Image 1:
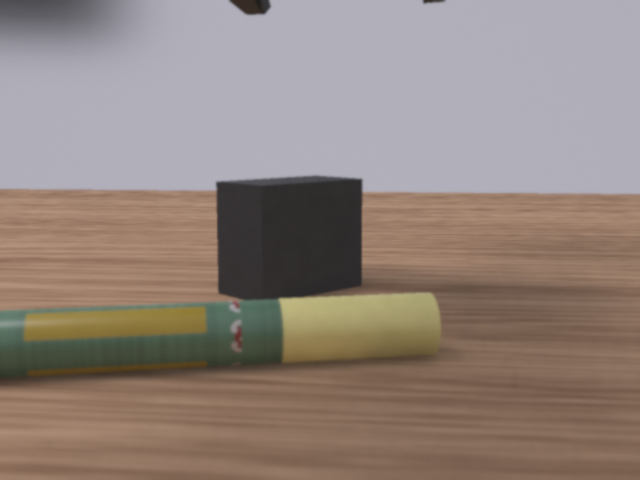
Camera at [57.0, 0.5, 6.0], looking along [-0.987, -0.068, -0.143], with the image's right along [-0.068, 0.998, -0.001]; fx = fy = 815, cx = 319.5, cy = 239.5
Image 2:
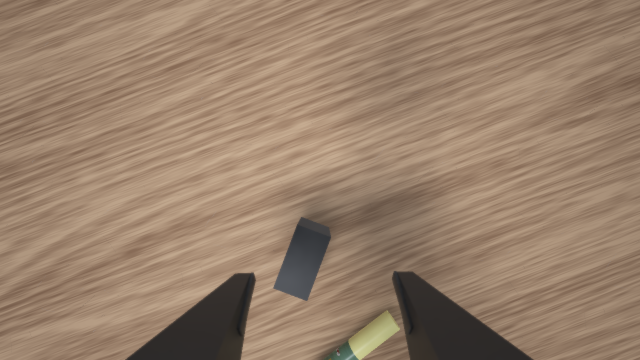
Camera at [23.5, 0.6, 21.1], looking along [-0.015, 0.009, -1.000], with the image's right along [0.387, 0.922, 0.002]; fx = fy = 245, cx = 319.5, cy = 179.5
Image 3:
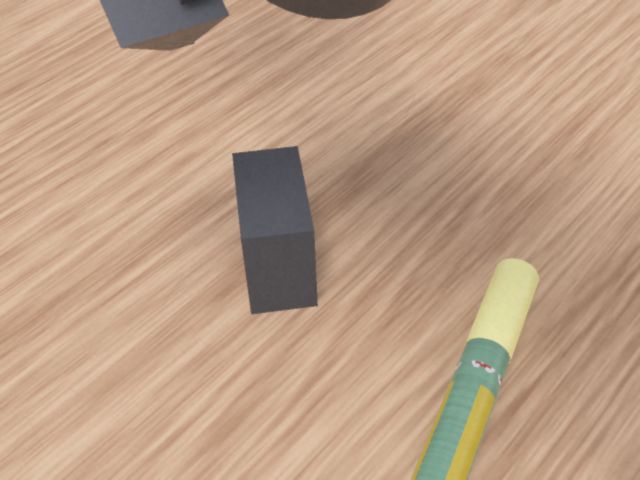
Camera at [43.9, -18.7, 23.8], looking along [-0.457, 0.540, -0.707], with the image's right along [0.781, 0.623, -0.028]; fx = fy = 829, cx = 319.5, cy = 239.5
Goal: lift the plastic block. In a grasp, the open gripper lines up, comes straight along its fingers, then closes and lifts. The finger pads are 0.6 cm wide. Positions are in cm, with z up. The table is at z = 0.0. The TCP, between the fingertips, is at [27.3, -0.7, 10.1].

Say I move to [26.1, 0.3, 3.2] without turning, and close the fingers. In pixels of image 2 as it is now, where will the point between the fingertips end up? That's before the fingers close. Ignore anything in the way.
[329, 219]

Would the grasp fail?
Yes.

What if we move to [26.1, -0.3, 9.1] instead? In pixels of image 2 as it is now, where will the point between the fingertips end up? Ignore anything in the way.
[321, 242]

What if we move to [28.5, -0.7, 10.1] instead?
[334, 301]
